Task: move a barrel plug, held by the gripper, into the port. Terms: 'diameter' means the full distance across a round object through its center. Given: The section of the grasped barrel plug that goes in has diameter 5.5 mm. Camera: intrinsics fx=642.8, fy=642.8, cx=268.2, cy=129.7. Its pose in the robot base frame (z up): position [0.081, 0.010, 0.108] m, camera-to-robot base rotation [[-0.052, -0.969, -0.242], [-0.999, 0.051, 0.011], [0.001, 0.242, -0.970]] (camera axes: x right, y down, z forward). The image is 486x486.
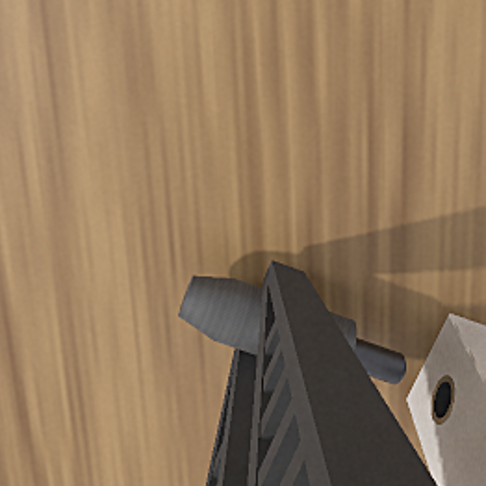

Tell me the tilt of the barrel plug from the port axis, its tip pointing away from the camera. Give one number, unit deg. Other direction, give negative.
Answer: 0.1
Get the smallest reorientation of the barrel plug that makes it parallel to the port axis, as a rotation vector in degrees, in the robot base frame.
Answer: [0, 0, 0]
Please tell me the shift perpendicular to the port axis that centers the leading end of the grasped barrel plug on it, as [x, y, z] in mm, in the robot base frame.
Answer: [-0.5, 0.2, 3.9]
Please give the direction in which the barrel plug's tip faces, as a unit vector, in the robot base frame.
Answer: [-0.41, -0.91, 0.00]
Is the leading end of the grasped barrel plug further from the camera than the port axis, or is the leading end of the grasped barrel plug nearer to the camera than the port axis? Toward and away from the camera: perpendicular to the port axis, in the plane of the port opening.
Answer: further
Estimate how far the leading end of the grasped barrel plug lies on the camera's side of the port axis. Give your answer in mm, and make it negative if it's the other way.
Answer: -3.1
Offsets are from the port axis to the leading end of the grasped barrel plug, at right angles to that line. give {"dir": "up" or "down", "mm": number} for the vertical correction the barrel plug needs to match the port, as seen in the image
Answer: {"dir": "down", "mm": 2.4}
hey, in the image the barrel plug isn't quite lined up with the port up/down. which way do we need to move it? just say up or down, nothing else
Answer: down
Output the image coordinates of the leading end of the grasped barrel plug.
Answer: (401, 370)
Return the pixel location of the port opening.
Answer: (442, 399)
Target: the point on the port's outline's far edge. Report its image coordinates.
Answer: (435, 396)
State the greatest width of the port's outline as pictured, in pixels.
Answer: 37 px
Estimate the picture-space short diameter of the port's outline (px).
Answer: 16 px
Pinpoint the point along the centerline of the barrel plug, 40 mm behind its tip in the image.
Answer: (187, 296)
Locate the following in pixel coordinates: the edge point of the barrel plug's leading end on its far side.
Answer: (397, 369)
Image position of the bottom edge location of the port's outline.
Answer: (438, 418)
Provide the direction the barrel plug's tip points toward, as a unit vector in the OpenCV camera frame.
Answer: [0.93, 0.35, 0.09]
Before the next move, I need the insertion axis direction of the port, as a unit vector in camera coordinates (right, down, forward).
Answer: [0.93, 0.35, 0.09]
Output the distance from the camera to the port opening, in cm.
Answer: 12.3 cm
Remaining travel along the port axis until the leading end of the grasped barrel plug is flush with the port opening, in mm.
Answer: 7.1 mm
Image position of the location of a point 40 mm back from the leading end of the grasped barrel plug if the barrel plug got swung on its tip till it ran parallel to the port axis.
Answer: (187, 296)
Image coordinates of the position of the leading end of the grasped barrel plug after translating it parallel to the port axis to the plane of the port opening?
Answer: (438, 383)
